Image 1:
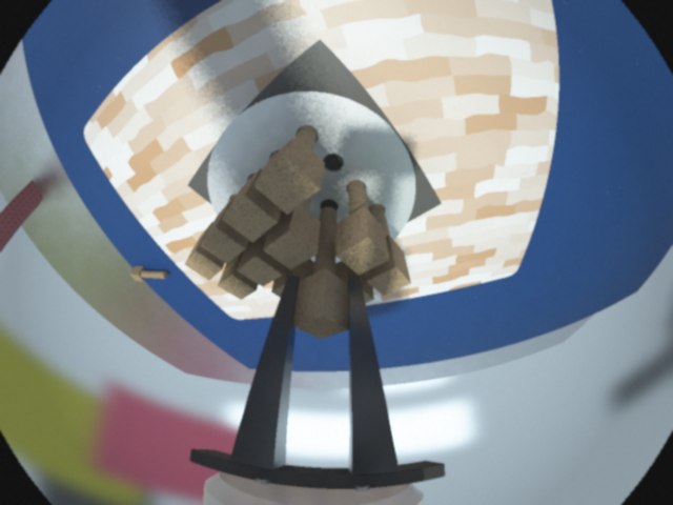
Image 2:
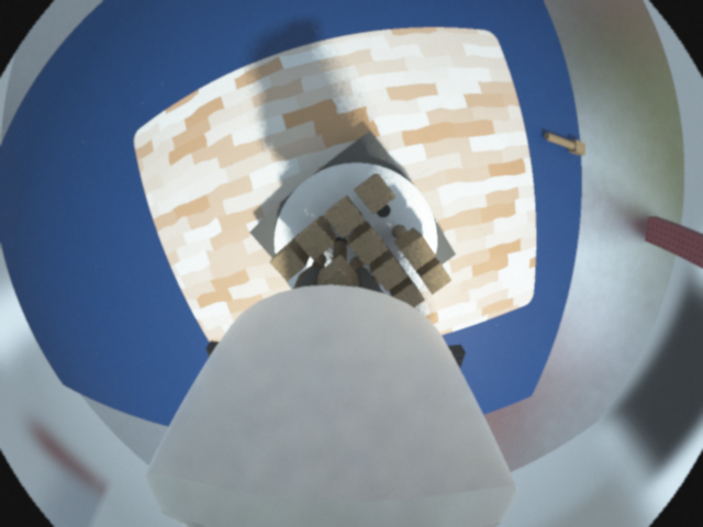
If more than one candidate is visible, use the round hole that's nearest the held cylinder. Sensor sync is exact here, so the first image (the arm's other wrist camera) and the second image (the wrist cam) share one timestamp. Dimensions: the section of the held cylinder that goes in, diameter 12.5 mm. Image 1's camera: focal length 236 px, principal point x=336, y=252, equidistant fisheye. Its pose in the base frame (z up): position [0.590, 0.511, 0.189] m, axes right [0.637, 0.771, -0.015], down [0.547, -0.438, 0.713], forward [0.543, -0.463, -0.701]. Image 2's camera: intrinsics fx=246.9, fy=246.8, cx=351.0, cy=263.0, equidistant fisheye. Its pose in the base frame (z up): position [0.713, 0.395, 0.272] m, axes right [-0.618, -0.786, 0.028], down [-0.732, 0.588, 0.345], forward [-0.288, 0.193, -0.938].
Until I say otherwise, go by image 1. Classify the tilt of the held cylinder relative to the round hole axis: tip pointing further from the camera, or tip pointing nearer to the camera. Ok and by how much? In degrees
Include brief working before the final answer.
If it were straight, the held cylinder would be seen about 36° from end-on
It's seen about 36° from end-on
Its back end leans 36 - 36 = 0°
Answer: 0°

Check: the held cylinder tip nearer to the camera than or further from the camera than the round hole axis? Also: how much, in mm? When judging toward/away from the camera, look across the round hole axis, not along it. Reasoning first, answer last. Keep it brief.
Image 1: tip at x=328, y=213, round hole at x=329, y=206
Image 2: tip at x=340, y=247, round hole at x=340, y=243
Let g be the gap along the axis, d the offset away from image 1's camera, and s the offset to the right in image 1
s ≈ -0.1 mm
In image 1 it looks 4.7 mm out along the axis: 0.57 g + 0.82 d = 4.7
In image 2 it looks 3.4 mm out along the axis: 0.27 g - 0.96 d - 0.03 s = 3.4
Solving: g = 9.5 mm, d = -0.9 mm
Answer: Nearer, 0.9 mm
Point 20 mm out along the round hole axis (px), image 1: x=327, y=222
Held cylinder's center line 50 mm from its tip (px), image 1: x=325, y=264
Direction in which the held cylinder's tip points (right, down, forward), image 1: [0.02, -0.71, 0.70]
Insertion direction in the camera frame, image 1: [0.02, -0.71, 0.70]
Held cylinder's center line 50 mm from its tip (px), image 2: x=339, y=265
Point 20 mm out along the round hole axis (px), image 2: x=339, y=249
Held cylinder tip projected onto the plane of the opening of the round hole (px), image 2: x=340, y=244
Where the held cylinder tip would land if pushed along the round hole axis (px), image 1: x=329, y=205
